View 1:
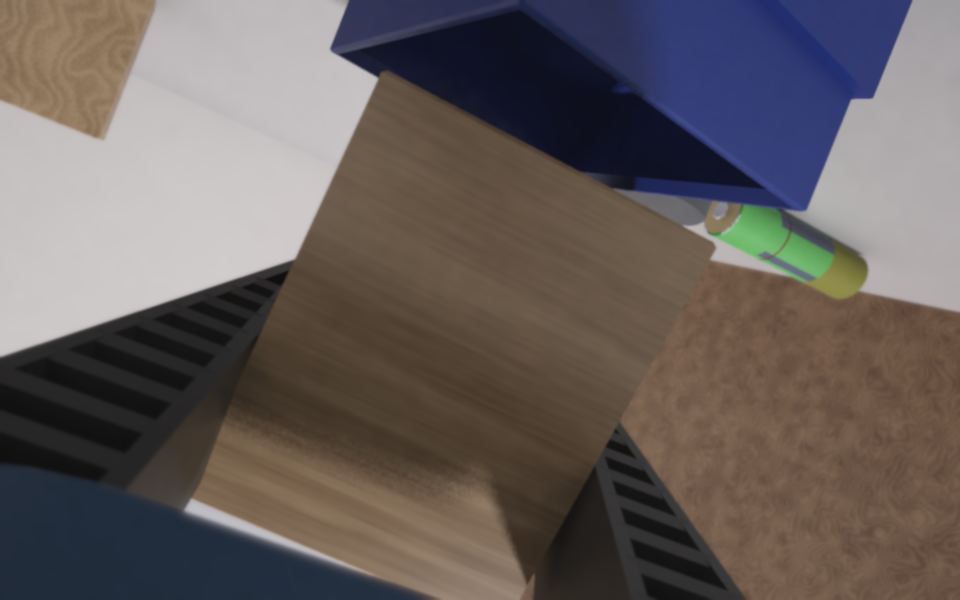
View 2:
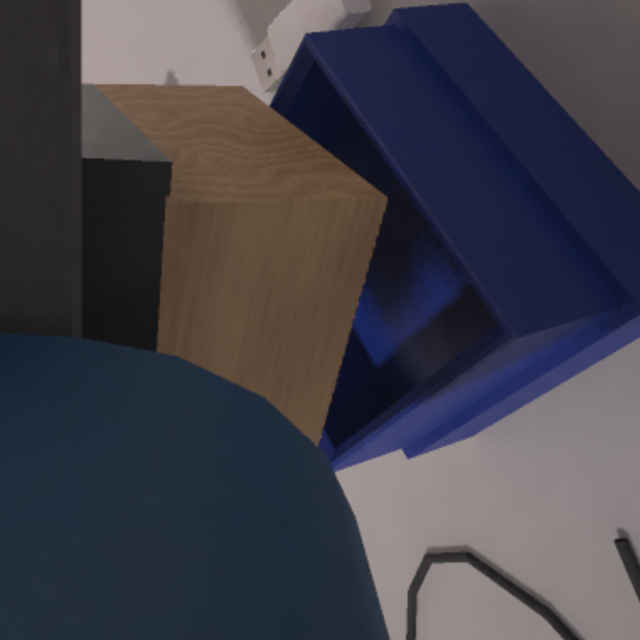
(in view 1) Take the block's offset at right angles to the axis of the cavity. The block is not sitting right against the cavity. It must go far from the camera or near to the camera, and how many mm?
Near to the camera, by 4.2 mm.

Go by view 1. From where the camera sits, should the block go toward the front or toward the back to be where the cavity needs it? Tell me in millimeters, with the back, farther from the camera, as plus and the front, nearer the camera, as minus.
-4.2 mm

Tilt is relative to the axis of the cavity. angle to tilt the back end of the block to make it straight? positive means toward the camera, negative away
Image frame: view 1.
+8°

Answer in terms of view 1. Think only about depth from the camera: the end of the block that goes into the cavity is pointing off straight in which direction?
Toward the camera

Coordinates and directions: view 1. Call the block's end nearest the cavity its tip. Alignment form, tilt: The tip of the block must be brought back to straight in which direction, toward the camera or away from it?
The tip must be brought back 8° away from the camera.

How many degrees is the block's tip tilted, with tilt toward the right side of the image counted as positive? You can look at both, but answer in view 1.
5°
